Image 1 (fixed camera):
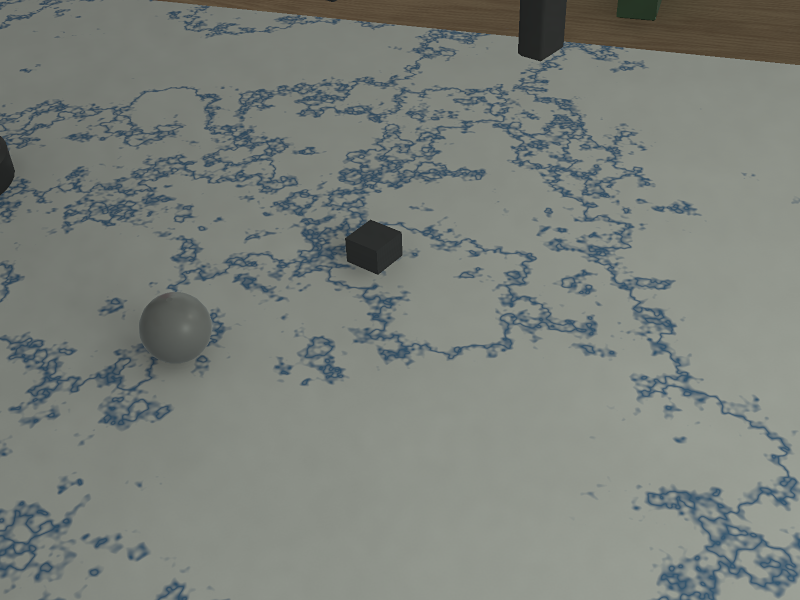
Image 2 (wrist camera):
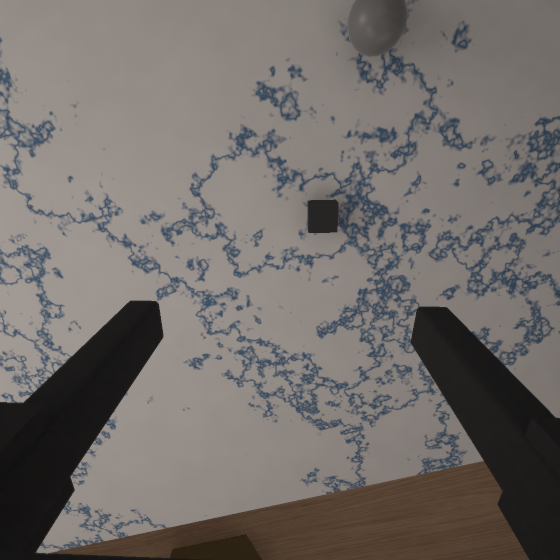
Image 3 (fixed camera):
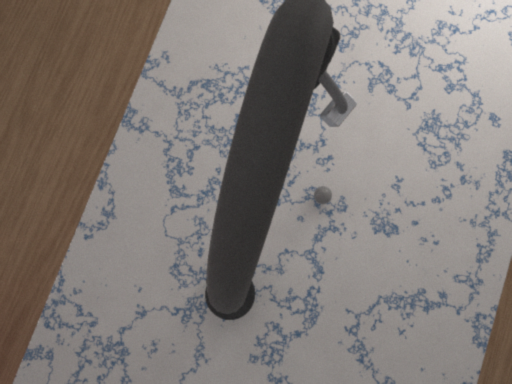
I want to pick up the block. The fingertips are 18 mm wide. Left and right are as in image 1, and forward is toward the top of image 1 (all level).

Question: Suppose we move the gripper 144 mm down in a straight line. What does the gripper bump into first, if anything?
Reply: The table
